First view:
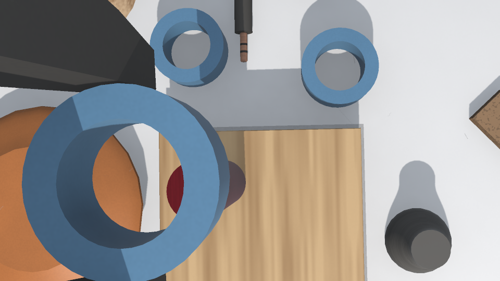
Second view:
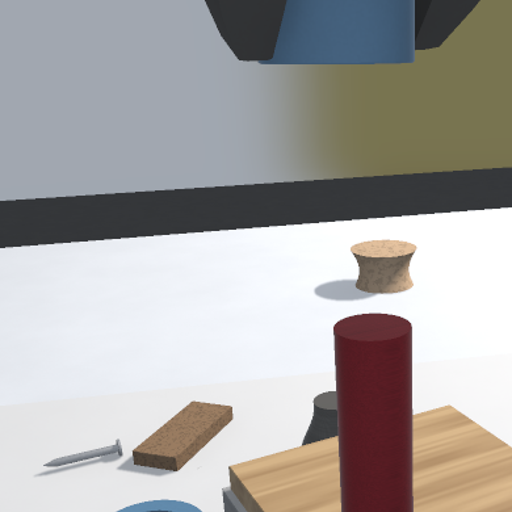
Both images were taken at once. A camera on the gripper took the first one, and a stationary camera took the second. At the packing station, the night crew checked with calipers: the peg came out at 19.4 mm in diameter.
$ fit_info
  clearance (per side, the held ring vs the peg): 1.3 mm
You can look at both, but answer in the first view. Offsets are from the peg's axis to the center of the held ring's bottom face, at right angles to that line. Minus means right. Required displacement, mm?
1 mm

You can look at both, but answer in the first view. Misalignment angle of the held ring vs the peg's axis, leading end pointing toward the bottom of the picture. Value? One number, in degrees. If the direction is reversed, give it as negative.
-1

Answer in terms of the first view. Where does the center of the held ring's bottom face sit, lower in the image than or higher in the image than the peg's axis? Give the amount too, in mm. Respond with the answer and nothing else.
7 mm higher
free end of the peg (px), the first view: (196, 191)
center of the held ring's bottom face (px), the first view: (145, 177)
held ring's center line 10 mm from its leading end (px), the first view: (132, 180)
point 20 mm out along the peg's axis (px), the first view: (183, 195)
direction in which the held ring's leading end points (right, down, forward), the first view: [0.06, 0.01, 1.00]
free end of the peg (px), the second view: (372, 326)
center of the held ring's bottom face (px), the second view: (336, 63)
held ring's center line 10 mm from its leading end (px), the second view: (335, 14)
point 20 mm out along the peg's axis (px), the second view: (370, 248)
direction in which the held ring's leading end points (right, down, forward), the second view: [0.01, 0.95, 0.32]
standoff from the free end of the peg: 63 mm
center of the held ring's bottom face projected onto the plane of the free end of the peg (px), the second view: (346, 329)
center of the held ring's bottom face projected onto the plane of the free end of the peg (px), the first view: (200, 170)

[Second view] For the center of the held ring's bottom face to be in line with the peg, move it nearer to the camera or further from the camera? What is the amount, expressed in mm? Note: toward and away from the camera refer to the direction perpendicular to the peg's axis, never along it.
2 mm further

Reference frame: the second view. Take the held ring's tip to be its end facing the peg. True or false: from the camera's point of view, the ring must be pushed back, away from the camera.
True
